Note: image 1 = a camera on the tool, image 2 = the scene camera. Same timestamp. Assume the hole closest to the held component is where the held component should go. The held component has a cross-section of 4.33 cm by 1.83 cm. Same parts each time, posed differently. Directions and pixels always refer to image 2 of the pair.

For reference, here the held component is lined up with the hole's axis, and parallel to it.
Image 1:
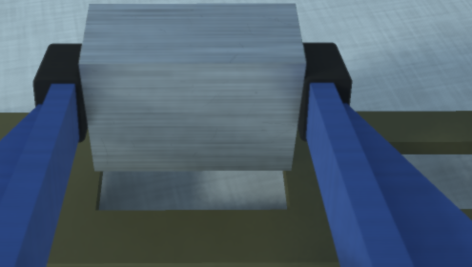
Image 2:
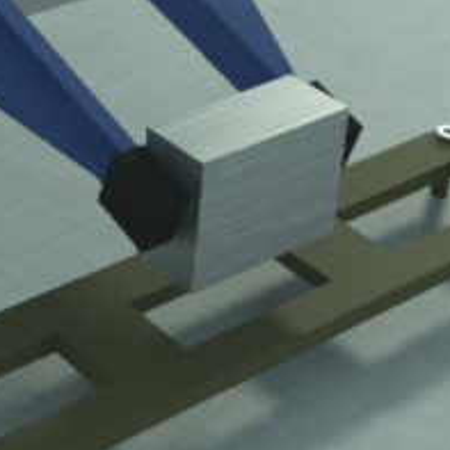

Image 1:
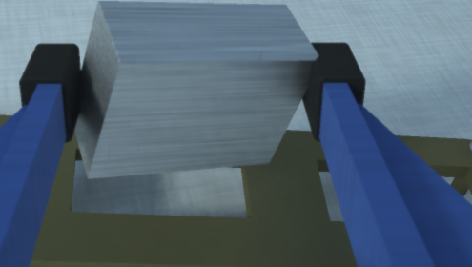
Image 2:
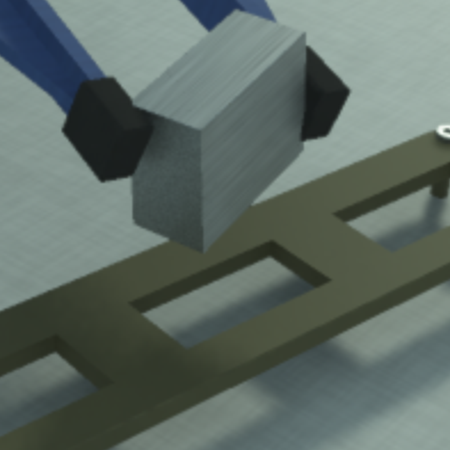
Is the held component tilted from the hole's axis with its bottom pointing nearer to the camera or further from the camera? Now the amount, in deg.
further, 7°

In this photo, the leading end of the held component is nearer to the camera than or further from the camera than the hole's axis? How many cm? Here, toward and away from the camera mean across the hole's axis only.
further, 0.5 cm

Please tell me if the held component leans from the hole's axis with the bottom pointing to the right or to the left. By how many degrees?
right, 5°

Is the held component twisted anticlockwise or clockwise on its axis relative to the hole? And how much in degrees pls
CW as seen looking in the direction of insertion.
anticlockwise, 16°

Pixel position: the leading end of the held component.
(220, 186)

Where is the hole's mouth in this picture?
(231, 291)

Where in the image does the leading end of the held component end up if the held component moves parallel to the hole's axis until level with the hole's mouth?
(212, 276)

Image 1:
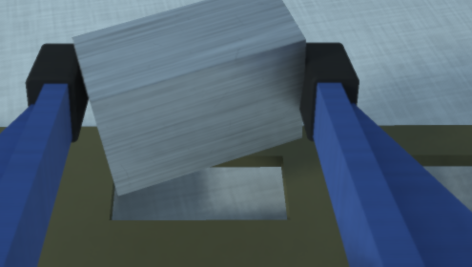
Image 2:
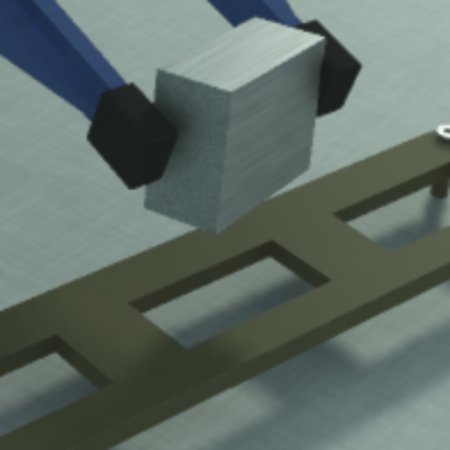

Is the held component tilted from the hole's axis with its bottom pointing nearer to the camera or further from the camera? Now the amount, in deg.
nearer, 6°

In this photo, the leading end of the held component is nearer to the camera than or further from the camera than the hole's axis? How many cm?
further, 0.3 cm

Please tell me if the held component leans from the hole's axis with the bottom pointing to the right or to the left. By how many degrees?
left, 1°

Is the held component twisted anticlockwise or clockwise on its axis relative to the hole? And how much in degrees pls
anticlockwise, 17°

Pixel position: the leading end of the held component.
(229, 188)

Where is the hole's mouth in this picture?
(231, 291)

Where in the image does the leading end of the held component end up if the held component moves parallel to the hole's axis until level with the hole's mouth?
(219, 282)

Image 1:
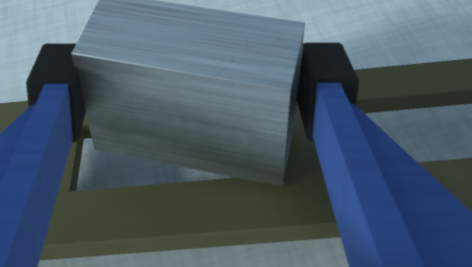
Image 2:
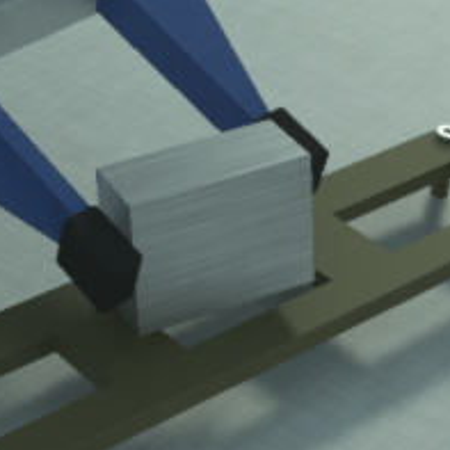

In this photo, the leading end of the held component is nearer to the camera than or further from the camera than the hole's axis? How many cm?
nearer, 0.5 cm

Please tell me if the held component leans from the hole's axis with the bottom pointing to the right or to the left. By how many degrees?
right, 7°

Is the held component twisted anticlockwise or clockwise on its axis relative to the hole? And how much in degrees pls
clockwise, 15°

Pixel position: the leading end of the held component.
(209, 287)

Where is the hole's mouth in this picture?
(231, 291)

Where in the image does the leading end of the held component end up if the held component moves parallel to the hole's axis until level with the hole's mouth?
(208, 301)

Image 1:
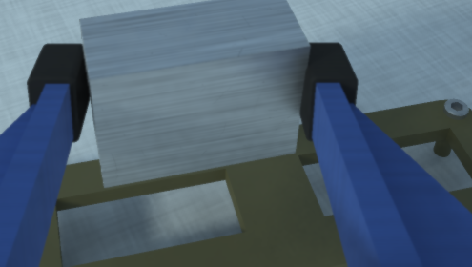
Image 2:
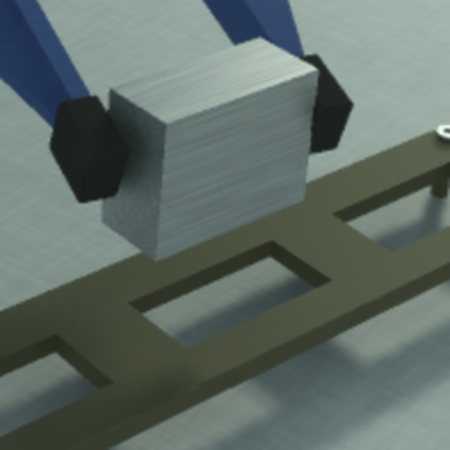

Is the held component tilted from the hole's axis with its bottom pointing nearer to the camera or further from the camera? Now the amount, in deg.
nearer, 1°

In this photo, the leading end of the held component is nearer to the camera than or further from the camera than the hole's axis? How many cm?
nearer, 0.8 cm

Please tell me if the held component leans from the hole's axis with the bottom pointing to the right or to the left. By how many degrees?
0°

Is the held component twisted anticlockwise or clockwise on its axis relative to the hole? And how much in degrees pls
0°

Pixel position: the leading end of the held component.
(203, 211)

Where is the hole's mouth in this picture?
(231, 291)

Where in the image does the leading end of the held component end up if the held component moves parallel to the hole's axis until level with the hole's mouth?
(194, 308)
